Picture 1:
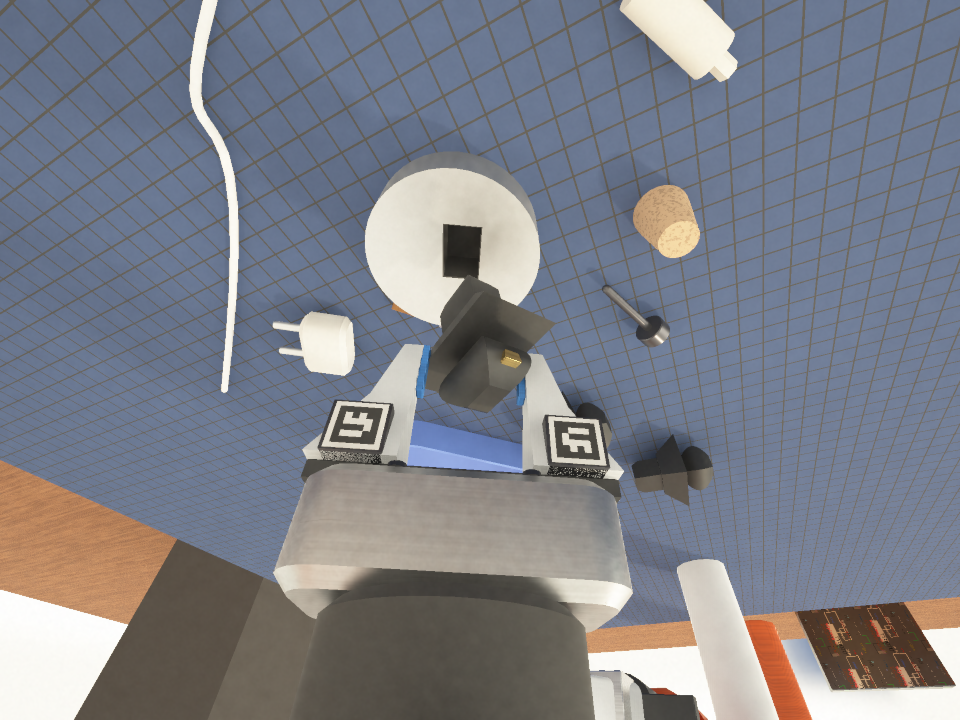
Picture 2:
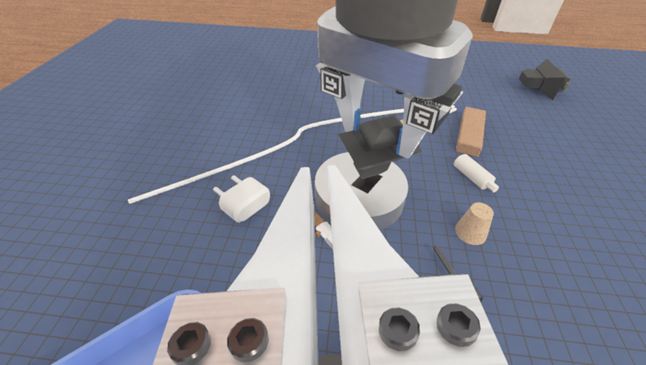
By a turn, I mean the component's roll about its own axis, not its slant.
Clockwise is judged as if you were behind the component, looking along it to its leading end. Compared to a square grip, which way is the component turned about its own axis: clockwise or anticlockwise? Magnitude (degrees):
31 degrees clockwise

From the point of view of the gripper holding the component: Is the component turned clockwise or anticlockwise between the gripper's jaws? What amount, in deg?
31 degrees clockwise

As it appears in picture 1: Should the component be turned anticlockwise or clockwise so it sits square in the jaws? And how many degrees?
31 degrees anticlockwise
